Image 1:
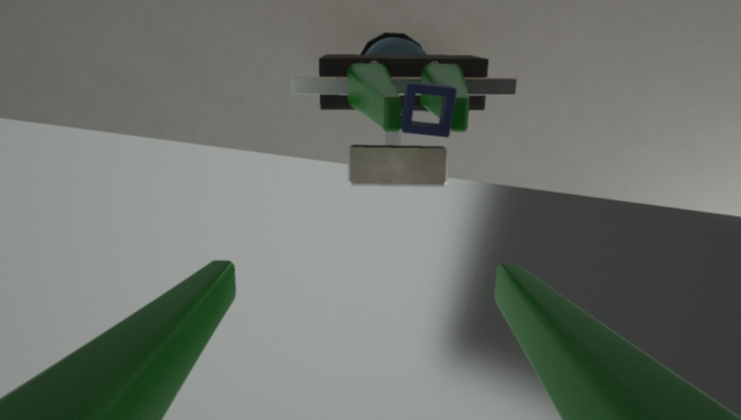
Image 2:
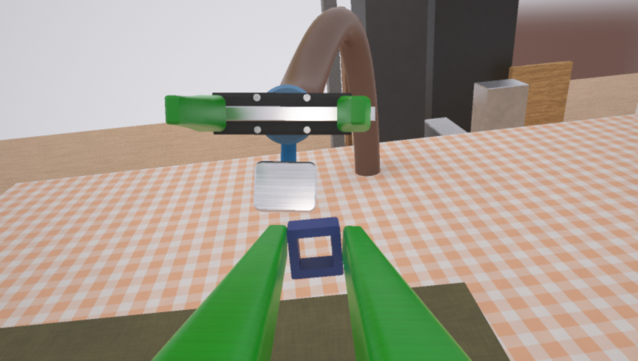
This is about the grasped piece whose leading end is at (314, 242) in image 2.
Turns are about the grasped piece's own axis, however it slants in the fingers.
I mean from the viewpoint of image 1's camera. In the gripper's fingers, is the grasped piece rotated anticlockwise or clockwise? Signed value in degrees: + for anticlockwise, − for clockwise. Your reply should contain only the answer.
-6
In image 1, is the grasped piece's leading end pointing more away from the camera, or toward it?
toward
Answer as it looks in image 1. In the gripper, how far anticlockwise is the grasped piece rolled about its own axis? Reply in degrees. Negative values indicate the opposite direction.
-6
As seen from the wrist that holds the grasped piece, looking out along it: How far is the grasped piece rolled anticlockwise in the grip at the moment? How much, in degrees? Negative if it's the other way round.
+6
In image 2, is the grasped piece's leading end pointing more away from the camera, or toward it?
away
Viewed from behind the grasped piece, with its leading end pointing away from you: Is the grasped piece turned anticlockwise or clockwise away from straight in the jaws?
anticlockwise
